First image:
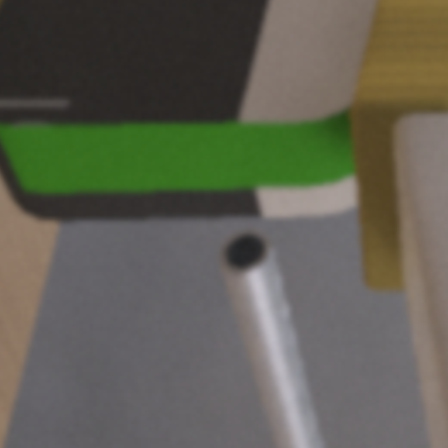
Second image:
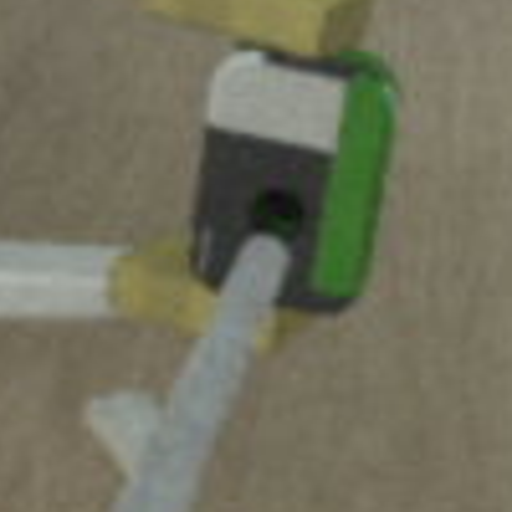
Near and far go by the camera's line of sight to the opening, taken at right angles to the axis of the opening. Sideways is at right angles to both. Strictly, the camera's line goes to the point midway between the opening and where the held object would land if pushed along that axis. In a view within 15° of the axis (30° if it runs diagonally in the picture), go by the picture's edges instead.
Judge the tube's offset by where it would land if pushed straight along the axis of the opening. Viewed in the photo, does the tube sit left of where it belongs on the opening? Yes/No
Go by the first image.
No
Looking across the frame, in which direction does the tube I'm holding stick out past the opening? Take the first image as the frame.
To the right.
